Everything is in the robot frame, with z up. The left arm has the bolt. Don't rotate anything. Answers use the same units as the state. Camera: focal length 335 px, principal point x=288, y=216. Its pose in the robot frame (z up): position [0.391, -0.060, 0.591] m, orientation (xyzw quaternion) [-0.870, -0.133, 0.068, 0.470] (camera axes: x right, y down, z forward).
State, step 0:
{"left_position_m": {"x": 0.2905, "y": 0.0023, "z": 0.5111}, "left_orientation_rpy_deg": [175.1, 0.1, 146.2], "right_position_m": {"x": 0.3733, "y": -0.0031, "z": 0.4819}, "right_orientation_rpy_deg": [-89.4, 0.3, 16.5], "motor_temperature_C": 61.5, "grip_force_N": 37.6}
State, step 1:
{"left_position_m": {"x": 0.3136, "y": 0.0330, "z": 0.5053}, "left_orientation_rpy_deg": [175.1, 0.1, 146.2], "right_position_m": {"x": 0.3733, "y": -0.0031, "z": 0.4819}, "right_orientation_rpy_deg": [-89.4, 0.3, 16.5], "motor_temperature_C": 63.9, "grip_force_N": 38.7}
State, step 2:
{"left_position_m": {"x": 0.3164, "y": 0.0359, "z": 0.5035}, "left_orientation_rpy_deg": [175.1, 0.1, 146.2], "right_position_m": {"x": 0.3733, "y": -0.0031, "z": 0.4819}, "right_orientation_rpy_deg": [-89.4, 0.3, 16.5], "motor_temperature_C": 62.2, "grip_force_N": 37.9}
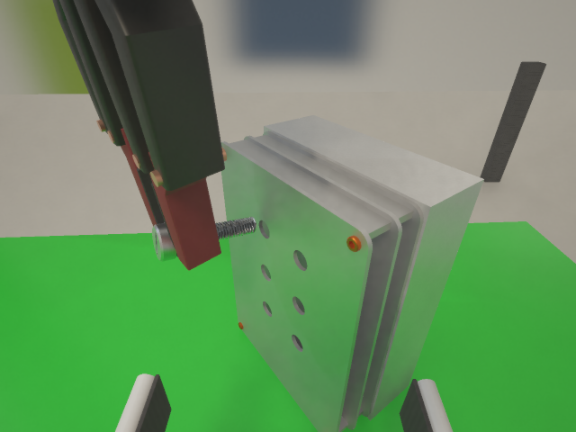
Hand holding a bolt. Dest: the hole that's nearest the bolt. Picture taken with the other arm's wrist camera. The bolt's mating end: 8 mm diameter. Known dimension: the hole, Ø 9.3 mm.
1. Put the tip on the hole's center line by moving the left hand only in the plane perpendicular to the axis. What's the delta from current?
{"x": 0.0026, "y": -0.0019, "z": -0.0026}
